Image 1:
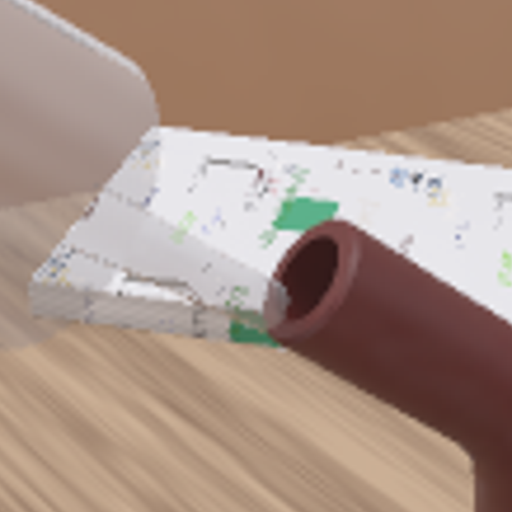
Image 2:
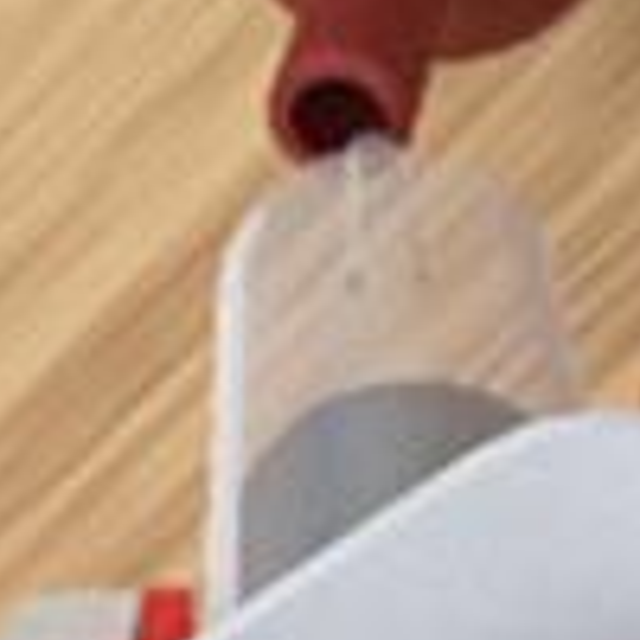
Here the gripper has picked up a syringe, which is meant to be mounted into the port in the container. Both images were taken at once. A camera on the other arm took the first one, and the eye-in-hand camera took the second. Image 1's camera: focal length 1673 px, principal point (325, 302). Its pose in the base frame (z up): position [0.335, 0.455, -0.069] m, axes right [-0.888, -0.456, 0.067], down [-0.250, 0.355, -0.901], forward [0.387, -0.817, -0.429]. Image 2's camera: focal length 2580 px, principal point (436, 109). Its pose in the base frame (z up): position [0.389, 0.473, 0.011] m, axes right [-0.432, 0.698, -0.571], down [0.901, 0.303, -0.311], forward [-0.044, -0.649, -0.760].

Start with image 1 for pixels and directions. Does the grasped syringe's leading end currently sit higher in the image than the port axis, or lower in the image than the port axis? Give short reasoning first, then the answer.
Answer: Leading end at (268, 306), port at (306, 278)
Gap along the axis ≈ 2.1 mm
Pushed straight in, it lands at (290, 318)
Its miss has a component of 43.1 px toward the bottom of the picture
Scale that way ≈ 13.56 px/mm
Offset = 43.1 / 13.56 = 3.2 mm
Answer: Lower

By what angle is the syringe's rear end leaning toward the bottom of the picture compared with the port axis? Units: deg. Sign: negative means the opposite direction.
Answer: 2

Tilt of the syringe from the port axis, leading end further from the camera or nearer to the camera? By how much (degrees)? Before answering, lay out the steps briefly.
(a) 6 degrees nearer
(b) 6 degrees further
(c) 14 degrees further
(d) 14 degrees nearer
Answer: If it were straight, the syringe would be seen about 60° from end-on
It's seen about 46° from end-on
Its rear end leans 60 - 46 = 14° nearer to the camera, so its leading end points further from the camera
Answer: c
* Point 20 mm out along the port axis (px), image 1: (87, 149)
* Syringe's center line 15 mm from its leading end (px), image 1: (122, 235)
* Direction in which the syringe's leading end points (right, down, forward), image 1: [0.62, 0.32, 0.71]
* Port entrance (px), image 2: (338, 121)
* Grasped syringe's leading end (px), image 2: (376, 158)
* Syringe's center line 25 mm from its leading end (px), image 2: (391, 325)
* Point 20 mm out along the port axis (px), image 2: (283, 287)
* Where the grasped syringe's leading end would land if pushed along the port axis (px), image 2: (381, 142)

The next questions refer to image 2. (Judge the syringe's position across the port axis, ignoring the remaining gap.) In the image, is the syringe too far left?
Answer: No

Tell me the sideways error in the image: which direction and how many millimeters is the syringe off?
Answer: Right, 3.2 mm
